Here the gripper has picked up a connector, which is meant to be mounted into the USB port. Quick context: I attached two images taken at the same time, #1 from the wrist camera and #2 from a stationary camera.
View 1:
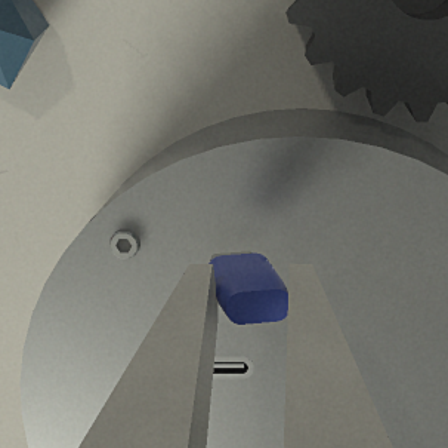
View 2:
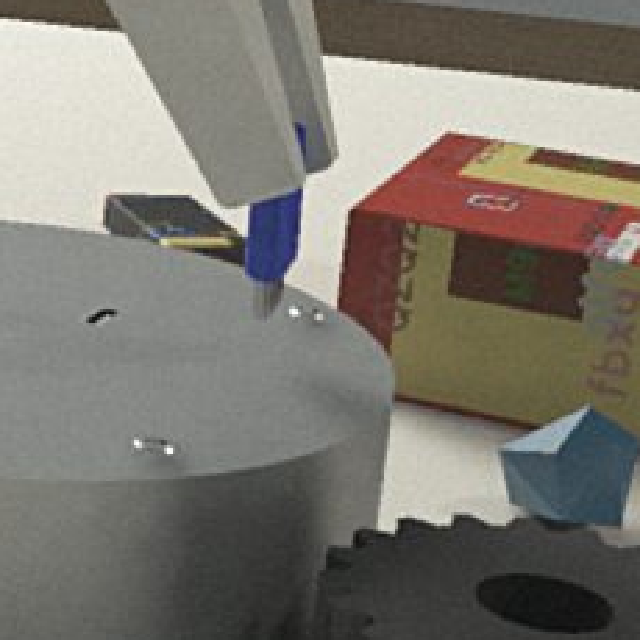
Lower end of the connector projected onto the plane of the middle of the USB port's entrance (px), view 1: (235, 246)
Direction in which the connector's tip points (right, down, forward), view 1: [-0.24, -0.28, 0.93]

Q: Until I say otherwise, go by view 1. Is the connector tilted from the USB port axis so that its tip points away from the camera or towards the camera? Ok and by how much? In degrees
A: Away, 6 deg

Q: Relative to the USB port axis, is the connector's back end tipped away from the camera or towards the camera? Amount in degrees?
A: Towards, 6 deg
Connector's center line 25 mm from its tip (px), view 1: (256, 301)

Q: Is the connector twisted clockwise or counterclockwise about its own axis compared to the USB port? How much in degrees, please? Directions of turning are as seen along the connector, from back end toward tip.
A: 0 deg

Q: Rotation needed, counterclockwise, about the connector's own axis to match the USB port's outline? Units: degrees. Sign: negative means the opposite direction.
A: 0
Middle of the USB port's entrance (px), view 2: (101, 316)
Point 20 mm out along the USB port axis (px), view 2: (114, 188)
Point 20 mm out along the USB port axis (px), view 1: (216, 415)

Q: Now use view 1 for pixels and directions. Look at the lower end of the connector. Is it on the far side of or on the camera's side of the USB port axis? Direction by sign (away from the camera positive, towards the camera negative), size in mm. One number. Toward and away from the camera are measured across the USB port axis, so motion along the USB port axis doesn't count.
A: -26.0

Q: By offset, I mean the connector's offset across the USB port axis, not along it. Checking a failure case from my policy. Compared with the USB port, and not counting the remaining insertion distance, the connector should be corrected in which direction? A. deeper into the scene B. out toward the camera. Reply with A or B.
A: A
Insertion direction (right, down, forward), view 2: [-0.09, 0.98, 0.17]

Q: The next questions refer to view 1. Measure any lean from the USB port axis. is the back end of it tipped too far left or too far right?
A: right

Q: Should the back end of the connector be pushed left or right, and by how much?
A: Left, 13°
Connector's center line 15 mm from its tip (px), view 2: (274, 216)
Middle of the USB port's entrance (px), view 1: (227, 367)
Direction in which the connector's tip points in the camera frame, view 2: [-0.04, 0.92, 0.40]
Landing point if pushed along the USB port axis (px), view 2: (261, 357)
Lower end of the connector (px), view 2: (267, 307)
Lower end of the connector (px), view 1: (232, 258)
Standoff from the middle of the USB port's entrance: 7.6 mm
